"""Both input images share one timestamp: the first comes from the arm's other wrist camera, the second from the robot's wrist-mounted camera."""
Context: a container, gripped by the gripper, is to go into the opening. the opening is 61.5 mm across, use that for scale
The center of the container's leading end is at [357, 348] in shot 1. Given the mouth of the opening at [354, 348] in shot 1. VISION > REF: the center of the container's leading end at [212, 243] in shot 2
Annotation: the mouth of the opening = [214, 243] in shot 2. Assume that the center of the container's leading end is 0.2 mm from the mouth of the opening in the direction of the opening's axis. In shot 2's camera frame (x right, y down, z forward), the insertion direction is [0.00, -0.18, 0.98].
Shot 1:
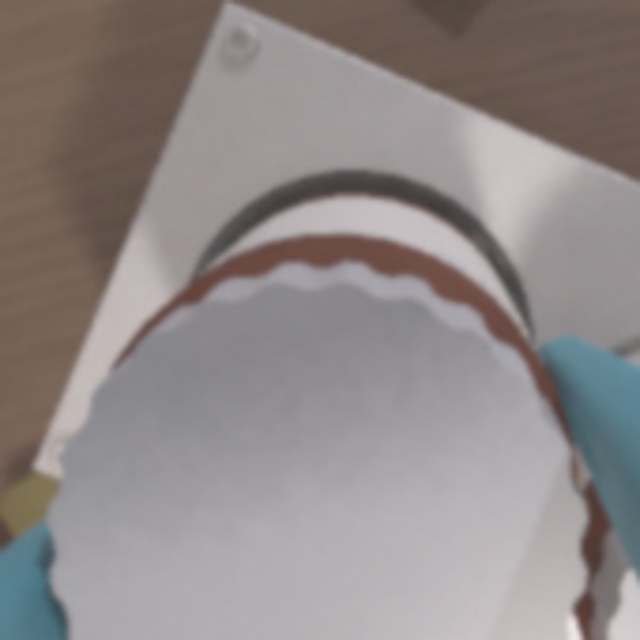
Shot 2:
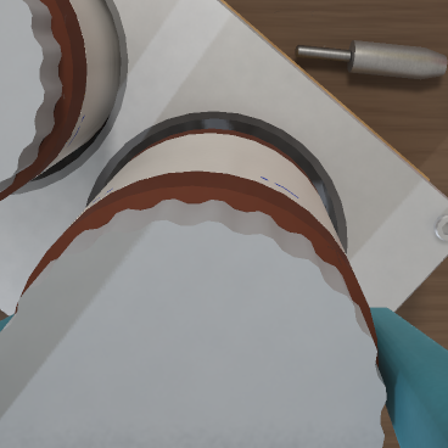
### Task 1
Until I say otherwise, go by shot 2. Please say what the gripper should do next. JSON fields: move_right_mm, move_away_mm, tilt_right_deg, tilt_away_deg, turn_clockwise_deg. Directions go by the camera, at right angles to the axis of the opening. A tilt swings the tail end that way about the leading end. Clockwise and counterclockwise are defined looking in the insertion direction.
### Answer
{"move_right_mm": 0.4, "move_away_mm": 0.1, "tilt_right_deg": 0, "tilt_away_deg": 0, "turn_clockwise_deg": 0}

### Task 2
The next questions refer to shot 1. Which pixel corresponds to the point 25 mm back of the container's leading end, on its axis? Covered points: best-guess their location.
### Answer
[349, 388]

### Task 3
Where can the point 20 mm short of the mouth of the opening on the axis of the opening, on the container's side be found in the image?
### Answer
[348, 378]

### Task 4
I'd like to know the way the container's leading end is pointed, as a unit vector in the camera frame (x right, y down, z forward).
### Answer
[0.02, -0.11, 0.99]

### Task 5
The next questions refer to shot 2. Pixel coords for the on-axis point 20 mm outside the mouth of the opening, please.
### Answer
[210, 270]

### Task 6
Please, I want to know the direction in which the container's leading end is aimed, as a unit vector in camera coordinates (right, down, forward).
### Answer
[0.01, -0.18, 0.98]

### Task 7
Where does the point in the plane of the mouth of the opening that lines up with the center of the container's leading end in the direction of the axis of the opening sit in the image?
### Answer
[212, 243]

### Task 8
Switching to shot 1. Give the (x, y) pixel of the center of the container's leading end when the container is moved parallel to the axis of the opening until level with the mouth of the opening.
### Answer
[357, 348]
